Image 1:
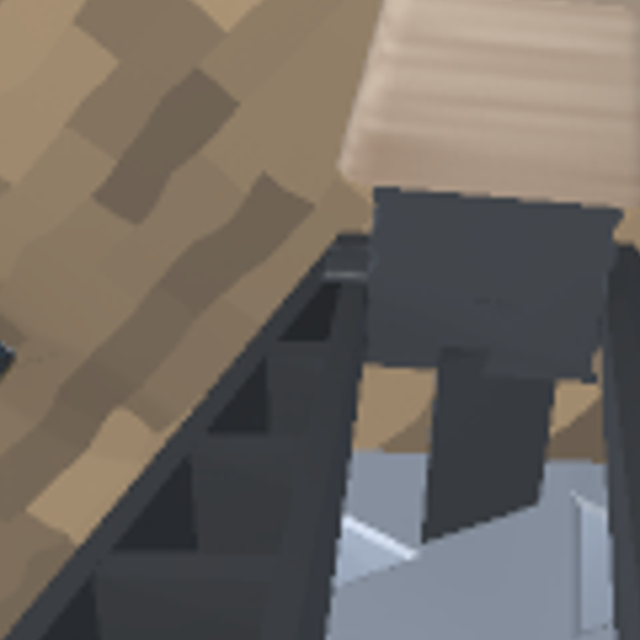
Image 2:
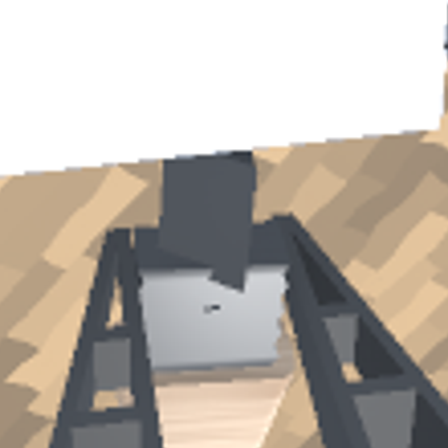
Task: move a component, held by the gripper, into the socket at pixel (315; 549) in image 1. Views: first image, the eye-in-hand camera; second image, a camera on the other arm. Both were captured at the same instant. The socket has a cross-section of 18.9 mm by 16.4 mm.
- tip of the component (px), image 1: (462, 500)
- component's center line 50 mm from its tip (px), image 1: (505, 120)
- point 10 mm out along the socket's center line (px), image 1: (312, 488)
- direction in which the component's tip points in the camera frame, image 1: [-0.11, 0.89, 0.45]
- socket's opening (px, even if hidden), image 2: (329, 82)
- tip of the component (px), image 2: (220, 137)
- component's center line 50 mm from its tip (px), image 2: (199, 366)
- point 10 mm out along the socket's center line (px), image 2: (327, 135)
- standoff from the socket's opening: 9 mm
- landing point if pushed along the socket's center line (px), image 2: (221, 90)
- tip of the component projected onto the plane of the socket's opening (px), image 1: (461, 552)

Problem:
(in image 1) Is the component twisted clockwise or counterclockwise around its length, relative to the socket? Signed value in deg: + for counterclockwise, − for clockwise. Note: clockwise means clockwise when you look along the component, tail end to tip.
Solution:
2

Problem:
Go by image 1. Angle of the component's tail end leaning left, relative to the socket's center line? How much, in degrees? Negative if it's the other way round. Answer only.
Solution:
-4

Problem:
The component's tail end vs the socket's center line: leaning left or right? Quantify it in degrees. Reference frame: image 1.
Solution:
right, 4°

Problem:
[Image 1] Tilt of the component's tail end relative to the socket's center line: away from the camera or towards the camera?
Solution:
away

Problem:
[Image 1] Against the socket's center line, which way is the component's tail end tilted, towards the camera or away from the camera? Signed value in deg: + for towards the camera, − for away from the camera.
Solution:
-3

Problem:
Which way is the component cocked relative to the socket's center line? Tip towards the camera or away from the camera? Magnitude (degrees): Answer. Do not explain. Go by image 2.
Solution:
towards, 2°

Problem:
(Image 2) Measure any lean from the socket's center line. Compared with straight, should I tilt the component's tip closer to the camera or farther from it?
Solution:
Farther from the camera.

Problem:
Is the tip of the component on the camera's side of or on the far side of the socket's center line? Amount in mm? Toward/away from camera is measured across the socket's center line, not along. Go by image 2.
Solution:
camera's side, 4 mm

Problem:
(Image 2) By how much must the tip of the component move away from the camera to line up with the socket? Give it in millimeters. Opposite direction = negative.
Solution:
4
